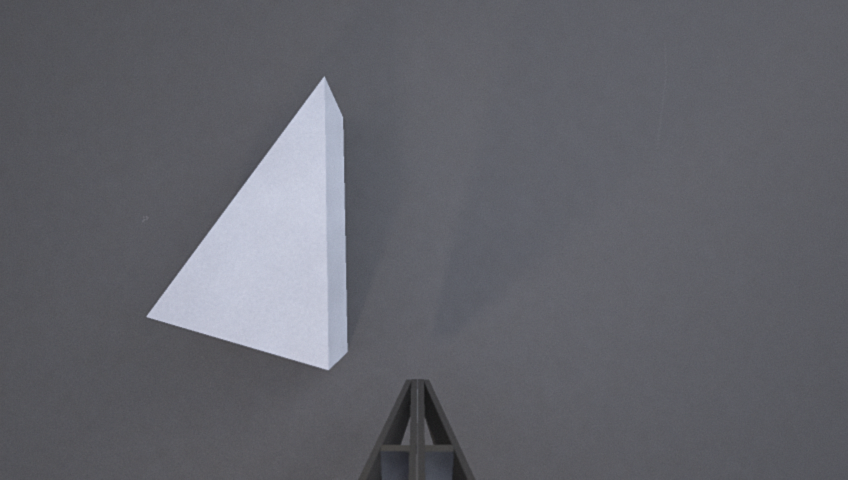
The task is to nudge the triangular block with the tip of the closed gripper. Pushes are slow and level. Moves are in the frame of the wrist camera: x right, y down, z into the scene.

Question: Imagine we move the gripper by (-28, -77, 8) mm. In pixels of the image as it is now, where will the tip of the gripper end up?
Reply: (319, 118)

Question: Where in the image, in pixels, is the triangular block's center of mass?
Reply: (284, 254)

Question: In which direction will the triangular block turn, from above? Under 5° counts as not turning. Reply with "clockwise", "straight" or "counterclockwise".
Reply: counterclockwise

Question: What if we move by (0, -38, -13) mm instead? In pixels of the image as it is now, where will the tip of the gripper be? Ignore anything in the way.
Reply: (416, 255)
